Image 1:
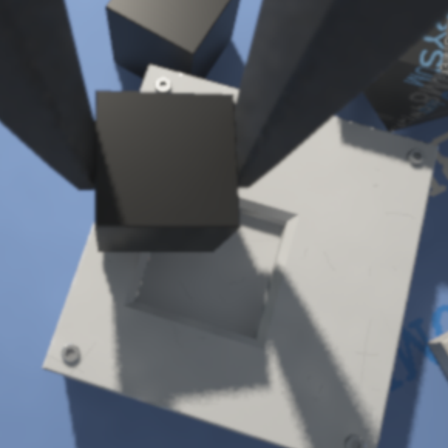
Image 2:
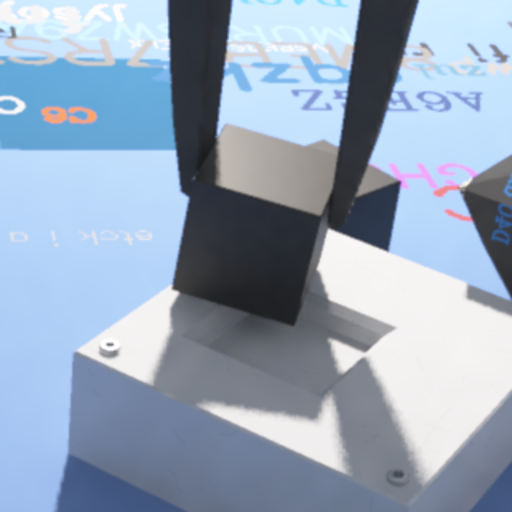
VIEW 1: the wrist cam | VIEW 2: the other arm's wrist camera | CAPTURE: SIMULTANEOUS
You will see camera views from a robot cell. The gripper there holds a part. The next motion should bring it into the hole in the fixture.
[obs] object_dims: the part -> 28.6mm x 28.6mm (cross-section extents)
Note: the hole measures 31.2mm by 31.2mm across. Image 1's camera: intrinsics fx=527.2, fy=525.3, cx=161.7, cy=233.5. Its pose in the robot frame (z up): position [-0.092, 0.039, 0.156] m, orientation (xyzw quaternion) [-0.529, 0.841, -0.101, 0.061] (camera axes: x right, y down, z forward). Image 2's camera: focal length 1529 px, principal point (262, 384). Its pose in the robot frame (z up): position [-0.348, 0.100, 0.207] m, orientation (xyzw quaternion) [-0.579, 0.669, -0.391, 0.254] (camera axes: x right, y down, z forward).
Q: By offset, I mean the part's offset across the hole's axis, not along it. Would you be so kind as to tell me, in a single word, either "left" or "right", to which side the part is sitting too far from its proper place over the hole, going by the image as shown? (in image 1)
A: left

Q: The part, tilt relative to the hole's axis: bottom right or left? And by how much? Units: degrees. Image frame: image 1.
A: 5 degrees left

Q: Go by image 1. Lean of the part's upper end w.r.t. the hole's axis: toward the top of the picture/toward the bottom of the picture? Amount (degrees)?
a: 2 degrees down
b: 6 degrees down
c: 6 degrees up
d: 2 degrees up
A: a

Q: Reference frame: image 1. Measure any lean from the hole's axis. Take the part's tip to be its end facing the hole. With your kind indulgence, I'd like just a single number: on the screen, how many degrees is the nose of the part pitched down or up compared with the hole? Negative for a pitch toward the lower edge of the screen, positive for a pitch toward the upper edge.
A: +2°

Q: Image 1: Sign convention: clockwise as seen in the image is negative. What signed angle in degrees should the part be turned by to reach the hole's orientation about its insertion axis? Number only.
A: -18

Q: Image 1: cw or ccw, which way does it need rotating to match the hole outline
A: cw

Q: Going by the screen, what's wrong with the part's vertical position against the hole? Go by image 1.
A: It's high

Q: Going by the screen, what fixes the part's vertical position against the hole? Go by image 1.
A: Bring it lower
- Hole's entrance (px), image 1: (213, 259)
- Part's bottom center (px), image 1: (155, 197)
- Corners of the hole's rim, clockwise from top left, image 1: (171, 184), (289, 219), (257, 339), (133, 300)
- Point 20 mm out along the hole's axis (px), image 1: (222, 241)
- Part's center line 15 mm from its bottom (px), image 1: (160, 178)
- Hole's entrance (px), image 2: (291, 331)
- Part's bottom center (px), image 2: (247, 276)
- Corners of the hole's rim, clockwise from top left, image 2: (193, 335), (267, 279), (386, 328), (318, 389)
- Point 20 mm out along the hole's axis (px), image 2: (303, 253)
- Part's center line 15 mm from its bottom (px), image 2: (259, 221)
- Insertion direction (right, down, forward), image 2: [-0.11, 0.82, 0.56]
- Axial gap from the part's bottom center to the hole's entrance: 1.8 mm
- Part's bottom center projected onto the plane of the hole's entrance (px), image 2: (246, 283)
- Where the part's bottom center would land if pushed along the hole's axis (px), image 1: (155, 199)
